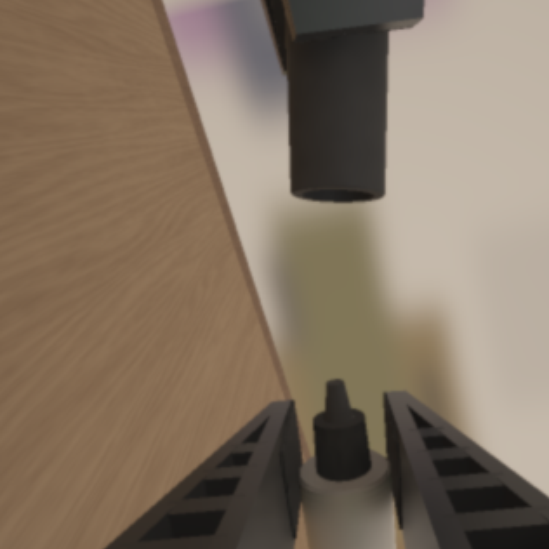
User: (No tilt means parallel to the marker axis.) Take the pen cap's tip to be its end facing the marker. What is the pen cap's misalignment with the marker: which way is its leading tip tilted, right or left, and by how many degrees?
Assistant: Left, 5 degrees
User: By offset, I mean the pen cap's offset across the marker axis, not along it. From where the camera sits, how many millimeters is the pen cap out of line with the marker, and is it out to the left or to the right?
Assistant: 3.4 mm, to the right
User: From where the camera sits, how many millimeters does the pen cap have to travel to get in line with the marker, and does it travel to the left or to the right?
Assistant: 3.4 mm, to the left
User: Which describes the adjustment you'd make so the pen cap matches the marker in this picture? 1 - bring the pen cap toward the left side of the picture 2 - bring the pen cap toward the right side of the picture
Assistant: 1
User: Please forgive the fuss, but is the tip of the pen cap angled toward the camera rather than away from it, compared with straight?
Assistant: Yes
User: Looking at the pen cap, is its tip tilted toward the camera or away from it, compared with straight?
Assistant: toward
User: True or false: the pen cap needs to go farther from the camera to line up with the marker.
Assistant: False
